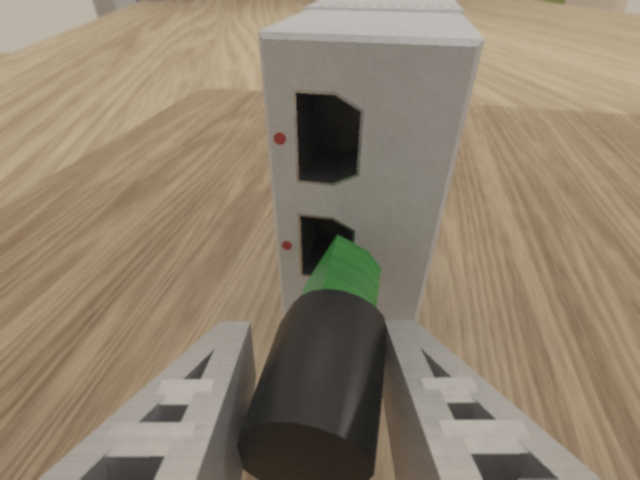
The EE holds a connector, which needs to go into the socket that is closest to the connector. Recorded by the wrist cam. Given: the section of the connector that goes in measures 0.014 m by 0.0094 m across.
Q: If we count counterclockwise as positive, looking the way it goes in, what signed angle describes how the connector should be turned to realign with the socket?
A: 25°
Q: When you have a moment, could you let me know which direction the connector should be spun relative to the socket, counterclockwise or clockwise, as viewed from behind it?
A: Counterclockwise
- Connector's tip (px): [343, 272]
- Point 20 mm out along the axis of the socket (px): [300, 332]
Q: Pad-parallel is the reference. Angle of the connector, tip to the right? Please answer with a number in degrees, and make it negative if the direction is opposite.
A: 12
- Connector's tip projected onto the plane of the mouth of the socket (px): [348, 253]
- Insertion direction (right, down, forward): [0.20, -0.59, 0.78]
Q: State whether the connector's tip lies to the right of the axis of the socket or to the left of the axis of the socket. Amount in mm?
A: Right, 4 mm
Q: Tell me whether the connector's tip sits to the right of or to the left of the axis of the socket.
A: Right
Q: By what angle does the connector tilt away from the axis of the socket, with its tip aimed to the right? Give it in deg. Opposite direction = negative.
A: 0
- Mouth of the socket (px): [326, 249]
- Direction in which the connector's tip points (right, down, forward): [0.20, -0.60, 0.78]
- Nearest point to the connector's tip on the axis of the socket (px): [320, 269]
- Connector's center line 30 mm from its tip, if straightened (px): [303, 448]
